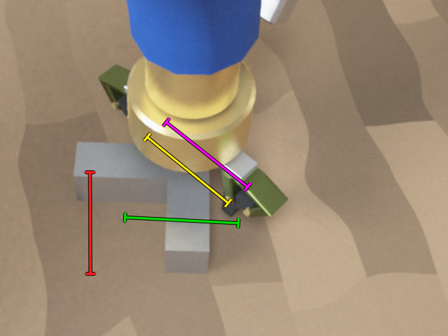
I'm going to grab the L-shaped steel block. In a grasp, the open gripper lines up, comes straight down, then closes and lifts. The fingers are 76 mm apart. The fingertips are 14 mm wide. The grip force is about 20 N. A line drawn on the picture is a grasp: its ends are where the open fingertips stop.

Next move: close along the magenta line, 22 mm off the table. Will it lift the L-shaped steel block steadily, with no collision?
No.
